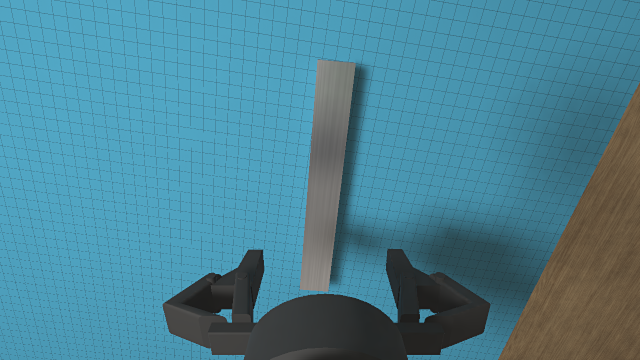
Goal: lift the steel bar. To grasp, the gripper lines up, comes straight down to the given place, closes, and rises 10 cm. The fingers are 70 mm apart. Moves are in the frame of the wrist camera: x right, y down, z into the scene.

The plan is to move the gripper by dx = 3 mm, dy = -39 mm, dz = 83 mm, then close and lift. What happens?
It's held firmly, and lifts cleanly.

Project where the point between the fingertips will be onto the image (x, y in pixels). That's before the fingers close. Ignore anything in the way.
(326, 187)
